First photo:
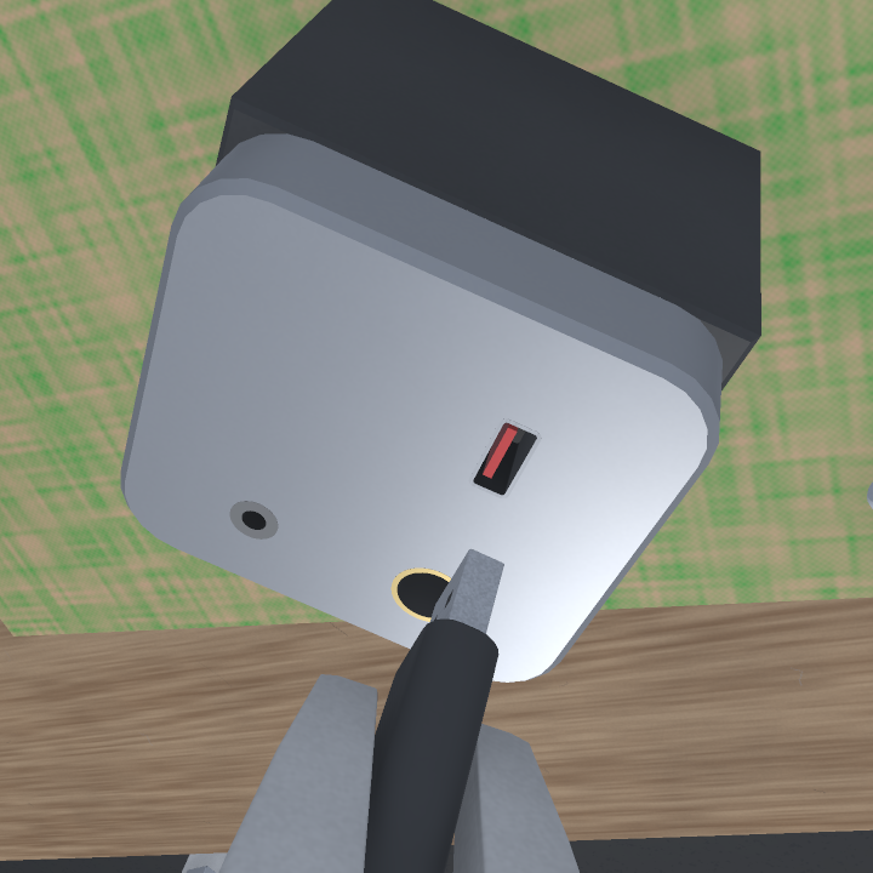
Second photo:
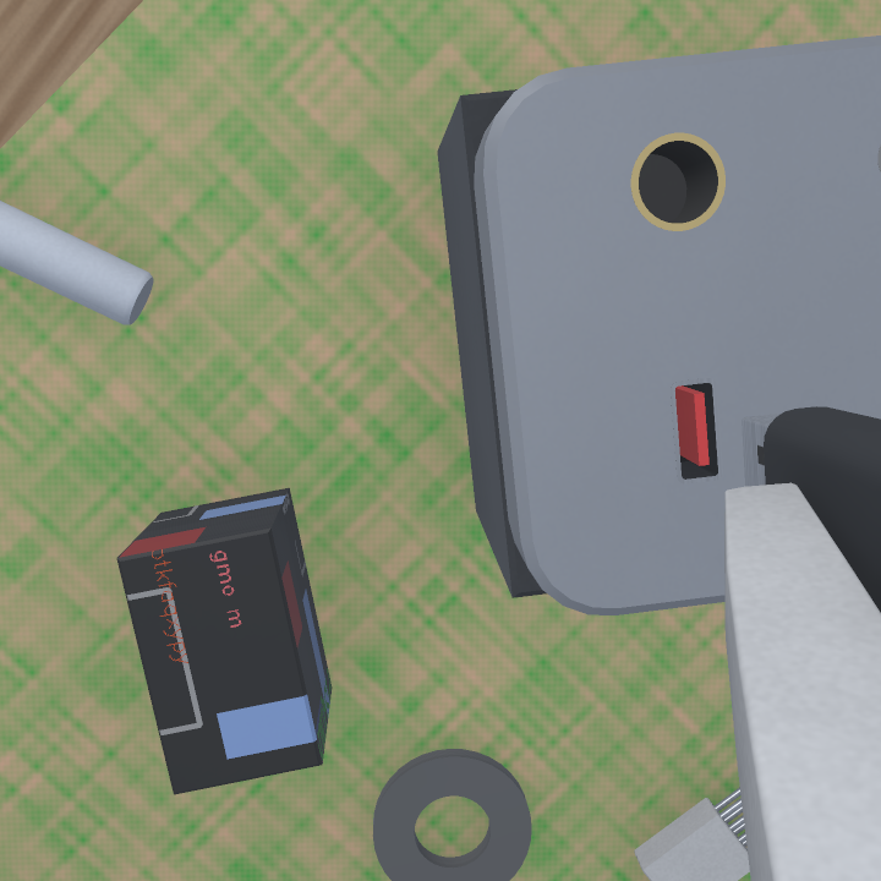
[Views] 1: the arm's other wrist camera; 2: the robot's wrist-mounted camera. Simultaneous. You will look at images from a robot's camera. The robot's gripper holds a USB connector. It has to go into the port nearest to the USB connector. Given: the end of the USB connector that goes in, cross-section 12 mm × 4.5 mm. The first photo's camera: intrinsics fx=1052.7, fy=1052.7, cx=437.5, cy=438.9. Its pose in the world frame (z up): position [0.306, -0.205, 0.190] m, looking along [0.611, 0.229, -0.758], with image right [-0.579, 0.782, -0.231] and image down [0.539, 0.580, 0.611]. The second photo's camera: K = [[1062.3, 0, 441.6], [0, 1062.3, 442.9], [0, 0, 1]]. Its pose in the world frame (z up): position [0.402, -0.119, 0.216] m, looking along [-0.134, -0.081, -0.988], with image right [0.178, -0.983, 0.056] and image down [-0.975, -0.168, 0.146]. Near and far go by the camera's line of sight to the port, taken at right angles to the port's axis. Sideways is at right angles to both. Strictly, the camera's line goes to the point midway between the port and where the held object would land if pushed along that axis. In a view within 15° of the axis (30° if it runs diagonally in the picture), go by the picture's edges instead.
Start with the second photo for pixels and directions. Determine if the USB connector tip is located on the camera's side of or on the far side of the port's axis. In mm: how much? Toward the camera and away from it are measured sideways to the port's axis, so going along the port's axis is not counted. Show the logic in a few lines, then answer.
The second photo: leading end at (764, 469), port at (696, 431)
The first photo: leading end at (469, 584), port at (504, 459)
Let g be the gap along the axis, d the offset away from the second photo's camera, and s the offset downward in the second photo
s ≈ 0.7 mm
In the second photo it looks 8.2 mm out along the axis: 0.32 g + 0.95 d - 0.01 s = 8.2
In the first photo it looks 15.4 mm out along the axis: 0.65 g - 0.5 d - 0.57 s = 15.4
Solving: g = 24.6 mm, d = 0.4 mm
Answer: Far side, 0.4 mm
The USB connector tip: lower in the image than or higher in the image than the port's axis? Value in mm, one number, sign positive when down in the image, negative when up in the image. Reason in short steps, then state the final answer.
Leading end at (764, 469), port at (696, 431)
Gap along the axis ≈ 24.7 mm
Pushed straight in, it lands at (697, 437)
Its miss has a component of 5.7 px down in the image
Scale that way ≈ 7.68 px/mm
Offset = 5.7 / 7.68 = 0.7 mm
Answer: 0.7
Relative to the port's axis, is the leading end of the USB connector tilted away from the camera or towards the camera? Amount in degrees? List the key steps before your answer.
Leading end at (764, 469)
20 mm back along its center line: (843, 503)
If it were straight, that would be at (843, 508)
The difference has a component of 2.4 px towards the camera
At about 10.63 px/mm, that's 2.4 / 10.63 = 0.2 mm
Its rear end leans asin(0.2 / 20) = 1° that way, so its leading end points away from the camera
Answer: Away, 1°
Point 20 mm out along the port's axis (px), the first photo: (474, 561)
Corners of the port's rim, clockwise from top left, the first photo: (504, 421), (538, 436), (503, 496), (472, 482)
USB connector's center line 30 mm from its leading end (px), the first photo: (403, 805)
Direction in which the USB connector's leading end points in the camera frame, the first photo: [0.24, -0.62, 0.74]
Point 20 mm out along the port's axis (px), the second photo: (748, 455)
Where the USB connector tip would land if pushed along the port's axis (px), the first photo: (506, 455)
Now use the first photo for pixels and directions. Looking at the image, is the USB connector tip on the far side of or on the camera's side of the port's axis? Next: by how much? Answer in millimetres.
Camera's side, 0.9 mm
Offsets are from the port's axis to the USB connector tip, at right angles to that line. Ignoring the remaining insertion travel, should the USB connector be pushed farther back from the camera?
Yes.
